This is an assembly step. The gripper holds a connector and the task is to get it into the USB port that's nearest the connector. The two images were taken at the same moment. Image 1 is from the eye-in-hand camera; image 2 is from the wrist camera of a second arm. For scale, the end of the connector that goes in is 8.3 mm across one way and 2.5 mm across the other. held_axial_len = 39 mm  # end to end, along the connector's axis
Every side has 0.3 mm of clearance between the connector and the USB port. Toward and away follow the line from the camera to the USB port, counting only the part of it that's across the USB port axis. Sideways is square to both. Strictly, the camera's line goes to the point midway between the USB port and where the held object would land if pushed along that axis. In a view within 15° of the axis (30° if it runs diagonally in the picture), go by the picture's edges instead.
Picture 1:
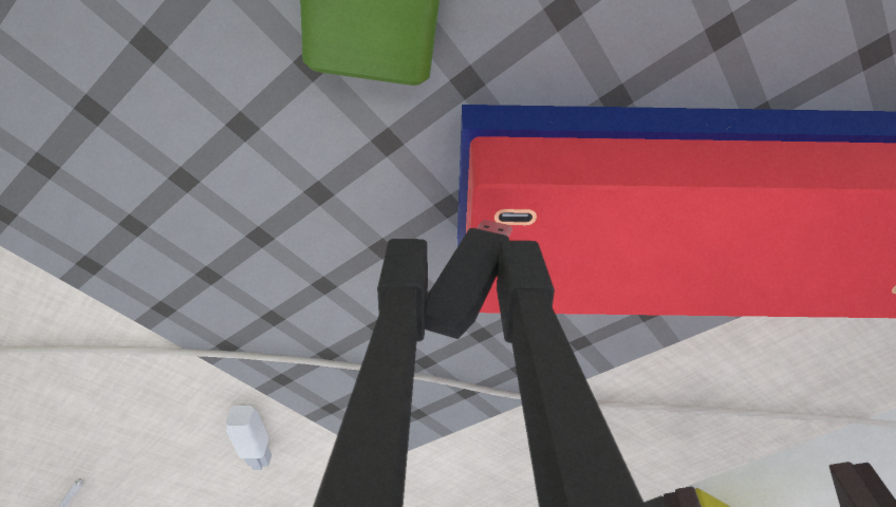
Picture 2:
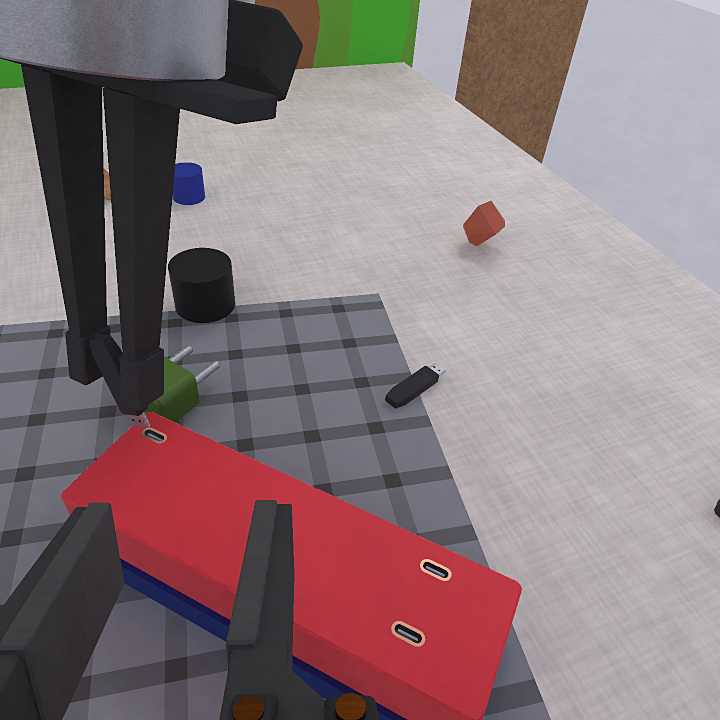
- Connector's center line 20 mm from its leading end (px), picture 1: (471, 270)
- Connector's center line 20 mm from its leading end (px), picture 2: (121, 382)
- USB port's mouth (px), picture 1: (515, 217)
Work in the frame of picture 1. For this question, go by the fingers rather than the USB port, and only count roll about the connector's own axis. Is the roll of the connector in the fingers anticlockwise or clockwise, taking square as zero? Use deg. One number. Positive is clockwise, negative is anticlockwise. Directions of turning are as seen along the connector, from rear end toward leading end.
1
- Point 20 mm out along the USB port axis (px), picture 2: (145, 400)
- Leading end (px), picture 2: (142, 425)
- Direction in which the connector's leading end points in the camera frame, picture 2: [0.21, 0.85, 0.48]
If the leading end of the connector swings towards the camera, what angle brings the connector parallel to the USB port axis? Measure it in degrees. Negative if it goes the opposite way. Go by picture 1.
9
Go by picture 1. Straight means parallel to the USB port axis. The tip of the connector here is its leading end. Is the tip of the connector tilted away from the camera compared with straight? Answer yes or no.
yes
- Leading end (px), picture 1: (496, 225)
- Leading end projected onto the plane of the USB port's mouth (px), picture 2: (143, 431)
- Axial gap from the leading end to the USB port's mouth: 3.3 mm
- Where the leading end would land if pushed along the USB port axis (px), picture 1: (495, 217)
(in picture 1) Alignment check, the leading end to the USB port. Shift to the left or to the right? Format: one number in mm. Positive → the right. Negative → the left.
5.0
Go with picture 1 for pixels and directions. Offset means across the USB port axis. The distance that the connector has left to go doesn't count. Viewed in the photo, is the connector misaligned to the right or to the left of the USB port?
Left
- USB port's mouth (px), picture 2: (154, 435)
